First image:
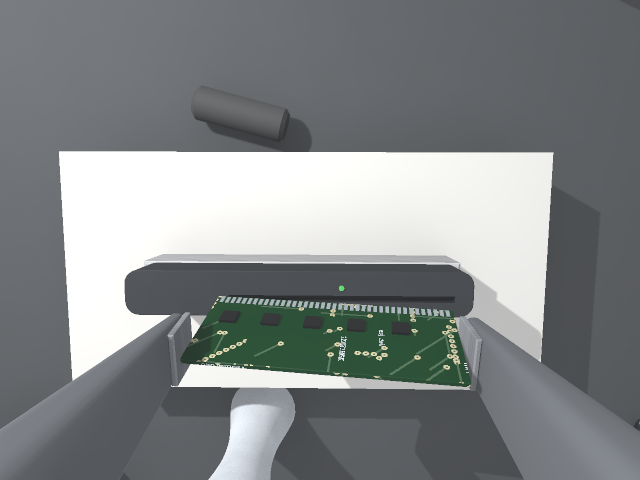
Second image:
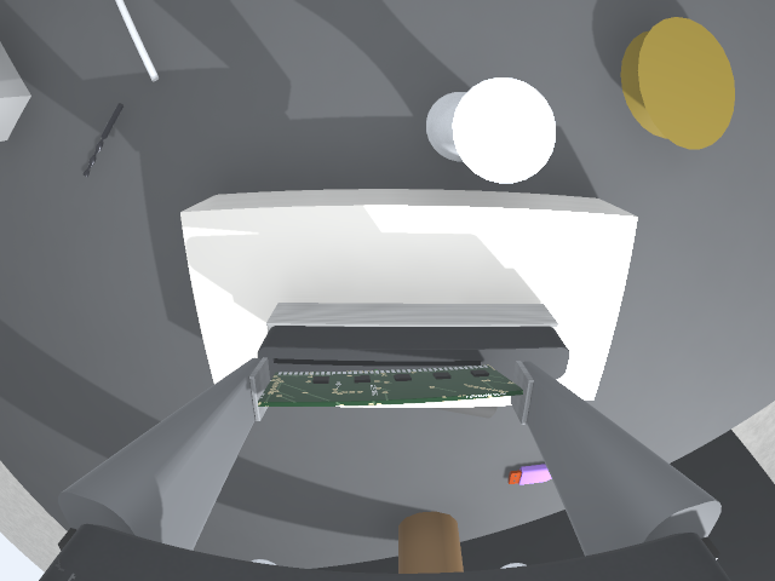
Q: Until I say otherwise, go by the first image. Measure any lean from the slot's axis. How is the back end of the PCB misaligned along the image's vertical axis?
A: Tilted down
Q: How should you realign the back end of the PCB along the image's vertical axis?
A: Tilt it up
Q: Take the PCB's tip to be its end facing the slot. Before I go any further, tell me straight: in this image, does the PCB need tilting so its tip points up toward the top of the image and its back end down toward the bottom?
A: No
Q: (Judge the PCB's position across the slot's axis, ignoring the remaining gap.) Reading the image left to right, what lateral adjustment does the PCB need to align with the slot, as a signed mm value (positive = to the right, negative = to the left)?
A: +3.5 mm
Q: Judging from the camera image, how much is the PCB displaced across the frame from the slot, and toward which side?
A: 3.5 mm toward the left
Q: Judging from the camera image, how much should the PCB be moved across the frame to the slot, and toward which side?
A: 3.5 mm toward the right
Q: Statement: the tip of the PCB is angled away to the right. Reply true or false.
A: true
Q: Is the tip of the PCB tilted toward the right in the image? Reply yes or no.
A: yes
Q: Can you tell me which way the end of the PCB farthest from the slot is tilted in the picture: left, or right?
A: Left
